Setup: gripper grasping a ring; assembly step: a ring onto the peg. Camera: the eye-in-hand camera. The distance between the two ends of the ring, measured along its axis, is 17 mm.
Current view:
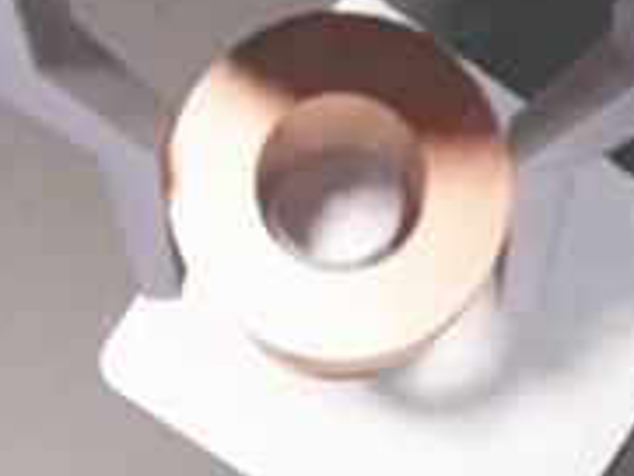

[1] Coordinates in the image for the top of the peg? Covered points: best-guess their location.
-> [336, 193]
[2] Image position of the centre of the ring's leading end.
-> [344, 223]
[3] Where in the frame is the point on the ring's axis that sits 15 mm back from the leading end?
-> [340, 190]
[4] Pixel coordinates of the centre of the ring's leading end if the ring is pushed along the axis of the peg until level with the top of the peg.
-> [342, 248]
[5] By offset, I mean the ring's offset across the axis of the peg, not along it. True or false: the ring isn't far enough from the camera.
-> True
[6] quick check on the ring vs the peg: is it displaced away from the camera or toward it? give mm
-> toward the camera, 9 mm
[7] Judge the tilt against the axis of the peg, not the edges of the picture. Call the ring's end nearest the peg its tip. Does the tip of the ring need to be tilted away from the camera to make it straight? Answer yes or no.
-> no
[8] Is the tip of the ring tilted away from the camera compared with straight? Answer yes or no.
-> yes
